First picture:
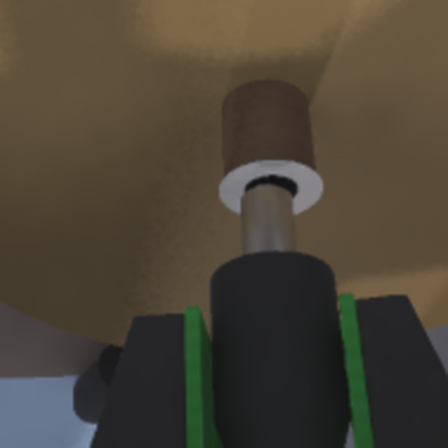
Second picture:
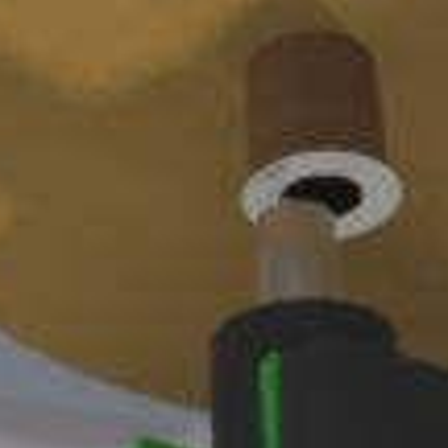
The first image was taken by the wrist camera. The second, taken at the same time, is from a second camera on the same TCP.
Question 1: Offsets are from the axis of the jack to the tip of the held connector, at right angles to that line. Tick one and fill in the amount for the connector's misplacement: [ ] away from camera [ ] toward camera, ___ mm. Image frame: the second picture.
Toward camera, 1.1 mm
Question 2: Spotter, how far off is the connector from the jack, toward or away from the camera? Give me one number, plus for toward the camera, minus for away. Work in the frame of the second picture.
+1.1 mm
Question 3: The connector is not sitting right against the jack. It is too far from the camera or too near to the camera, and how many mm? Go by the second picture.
Too near to the camera, by 1.1 mm.
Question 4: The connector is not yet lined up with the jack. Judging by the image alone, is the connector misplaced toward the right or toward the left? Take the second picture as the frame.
Toward the left
